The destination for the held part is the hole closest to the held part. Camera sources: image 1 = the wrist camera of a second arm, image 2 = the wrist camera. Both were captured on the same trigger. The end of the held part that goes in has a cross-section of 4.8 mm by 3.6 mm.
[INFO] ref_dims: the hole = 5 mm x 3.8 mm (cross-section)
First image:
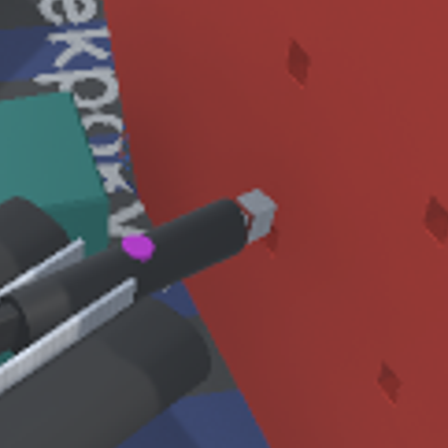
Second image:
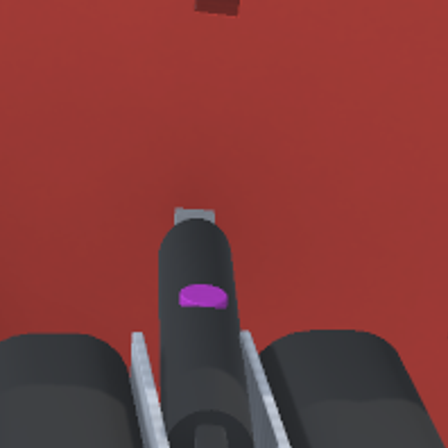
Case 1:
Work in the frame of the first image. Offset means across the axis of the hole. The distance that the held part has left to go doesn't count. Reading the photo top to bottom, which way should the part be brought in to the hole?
Toward the bottom
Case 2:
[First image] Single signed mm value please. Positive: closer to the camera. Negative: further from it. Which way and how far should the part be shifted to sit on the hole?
-5.3
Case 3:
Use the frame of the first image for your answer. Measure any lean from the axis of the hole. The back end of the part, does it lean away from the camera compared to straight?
No
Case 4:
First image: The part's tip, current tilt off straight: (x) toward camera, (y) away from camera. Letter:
y
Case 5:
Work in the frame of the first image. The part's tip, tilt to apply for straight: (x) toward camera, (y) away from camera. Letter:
x
